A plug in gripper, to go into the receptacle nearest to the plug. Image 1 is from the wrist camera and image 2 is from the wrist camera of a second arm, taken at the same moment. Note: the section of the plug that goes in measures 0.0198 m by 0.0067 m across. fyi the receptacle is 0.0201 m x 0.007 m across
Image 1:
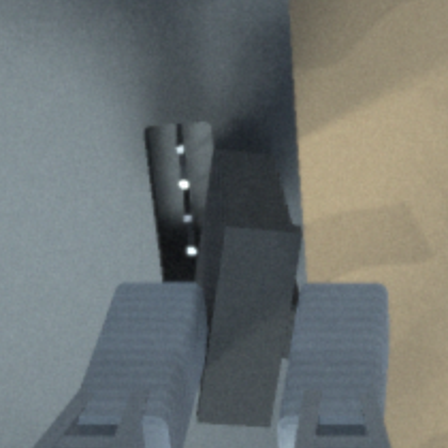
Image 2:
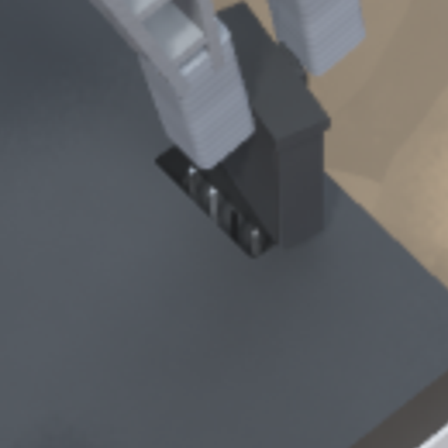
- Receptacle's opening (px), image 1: [186, 208]
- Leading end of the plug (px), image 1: [232, 234]
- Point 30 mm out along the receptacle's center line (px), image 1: [194, 366]
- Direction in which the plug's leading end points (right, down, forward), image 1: [-0.21, -0.45, 0.87]
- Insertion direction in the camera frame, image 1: [-0.18, -0.52, 0.83]
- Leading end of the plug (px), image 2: [266, 187]
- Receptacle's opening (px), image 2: [223, 195]
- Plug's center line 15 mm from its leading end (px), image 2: [262, 108]
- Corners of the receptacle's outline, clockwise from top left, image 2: [152, 160], [193, 131], [295, 230], [253, 260]
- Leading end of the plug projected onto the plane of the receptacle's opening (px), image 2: [266, 191]
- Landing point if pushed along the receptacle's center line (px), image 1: [231, 230]

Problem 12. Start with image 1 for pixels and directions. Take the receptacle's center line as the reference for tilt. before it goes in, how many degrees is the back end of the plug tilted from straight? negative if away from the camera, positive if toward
+5°

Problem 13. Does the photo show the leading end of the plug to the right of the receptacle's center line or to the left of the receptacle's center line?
Right

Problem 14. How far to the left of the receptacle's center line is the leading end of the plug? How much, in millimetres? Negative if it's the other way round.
-5

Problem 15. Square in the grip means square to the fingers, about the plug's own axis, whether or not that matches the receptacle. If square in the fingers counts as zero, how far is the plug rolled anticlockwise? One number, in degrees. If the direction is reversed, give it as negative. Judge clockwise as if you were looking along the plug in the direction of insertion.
-12

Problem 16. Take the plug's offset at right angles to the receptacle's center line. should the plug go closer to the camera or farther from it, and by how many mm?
closer to the camera, 3 mm

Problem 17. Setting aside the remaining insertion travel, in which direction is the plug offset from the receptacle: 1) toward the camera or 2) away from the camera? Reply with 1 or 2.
2

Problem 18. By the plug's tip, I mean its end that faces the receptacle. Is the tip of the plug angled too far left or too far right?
Too far left

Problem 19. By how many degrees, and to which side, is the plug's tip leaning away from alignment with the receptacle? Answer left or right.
2 degrees, left

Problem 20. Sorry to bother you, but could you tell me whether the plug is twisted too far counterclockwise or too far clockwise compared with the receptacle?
Clockwise

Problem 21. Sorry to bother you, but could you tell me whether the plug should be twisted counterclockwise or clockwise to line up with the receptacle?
Counterclockwise

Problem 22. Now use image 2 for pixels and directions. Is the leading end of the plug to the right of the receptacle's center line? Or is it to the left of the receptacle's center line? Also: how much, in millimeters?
6 mm right

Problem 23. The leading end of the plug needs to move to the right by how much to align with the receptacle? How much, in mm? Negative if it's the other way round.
-6

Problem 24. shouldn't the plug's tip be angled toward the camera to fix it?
no
